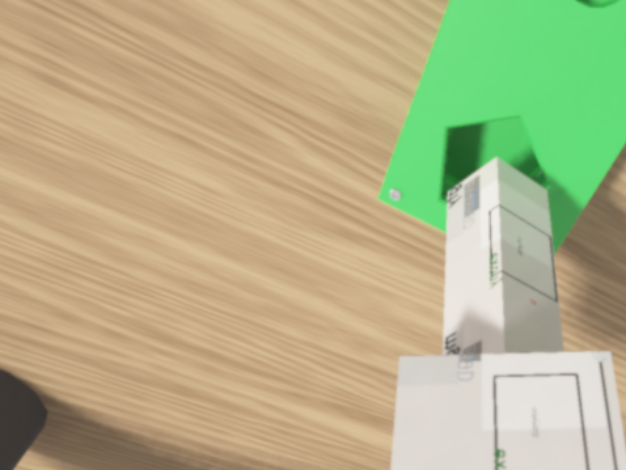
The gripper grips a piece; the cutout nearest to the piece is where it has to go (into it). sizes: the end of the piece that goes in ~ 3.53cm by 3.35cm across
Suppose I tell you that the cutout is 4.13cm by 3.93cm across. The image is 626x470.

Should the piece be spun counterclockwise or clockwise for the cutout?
Clockwise

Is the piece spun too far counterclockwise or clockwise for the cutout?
Counterclockwise

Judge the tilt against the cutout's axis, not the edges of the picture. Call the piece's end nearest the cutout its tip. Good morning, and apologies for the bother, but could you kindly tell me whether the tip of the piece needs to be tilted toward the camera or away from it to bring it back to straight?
Away

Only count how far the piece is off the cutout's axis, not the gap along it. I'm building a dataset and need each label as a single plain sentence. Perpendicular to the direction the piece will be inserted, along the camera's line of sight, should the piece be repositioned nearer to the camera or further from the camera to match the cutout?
It should be repositioned nearer to the camera.

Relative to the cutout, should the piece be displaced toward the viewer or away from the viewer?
Toward the viewer

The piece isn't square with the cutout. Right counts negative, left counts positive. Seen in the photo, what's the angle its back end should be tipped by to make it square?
3°

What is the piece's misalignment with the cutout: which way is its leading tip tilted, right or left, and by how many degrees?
Left, 3 degrees

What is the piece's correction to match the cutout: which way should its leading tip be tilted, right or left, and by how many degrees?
Right, 3 degrees

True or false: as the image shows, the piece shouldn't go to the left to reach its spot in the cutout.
False

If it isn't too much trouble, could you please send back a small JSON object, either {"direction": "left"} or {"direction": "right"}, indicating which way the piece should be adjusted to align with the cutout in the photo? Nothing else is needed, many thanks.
{"direction": "left"}

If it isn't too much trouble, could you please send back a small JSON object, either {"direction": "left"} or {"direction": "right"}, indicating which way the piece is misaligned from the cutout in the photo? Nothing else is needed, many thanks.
{"direction": "right"}
